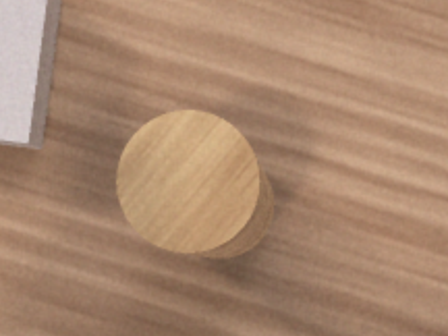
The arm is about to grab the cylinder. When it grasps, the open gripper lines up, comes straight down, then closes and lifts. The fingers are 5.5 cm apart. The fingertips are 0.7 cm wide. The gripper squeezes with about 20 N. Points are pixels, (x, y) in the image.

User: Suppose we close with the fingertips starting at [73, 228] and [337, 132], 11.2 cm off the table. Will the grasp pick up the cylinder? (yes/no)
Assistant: yes
